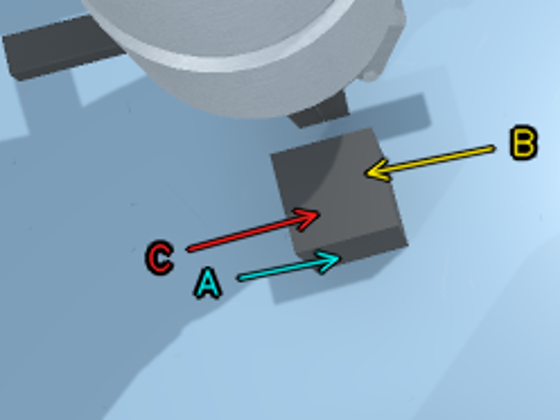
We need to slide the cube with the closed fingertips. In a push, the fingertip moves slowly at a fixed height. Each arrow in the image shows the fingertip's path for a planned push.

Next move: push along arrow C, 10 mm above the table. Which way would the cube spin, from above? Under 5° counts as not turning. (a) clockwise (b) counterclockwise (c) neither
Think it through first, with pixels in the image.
The push goes from (189, 249) to (315, 215).
In the image, it goes mostly right.
The center of mass is at (342, 202). Projected to the push's height, it's at (345, 206).
The push's line passes through the center of mass.
Pushing right, through the center of mass, slides it with almost no turn.
Answer: c
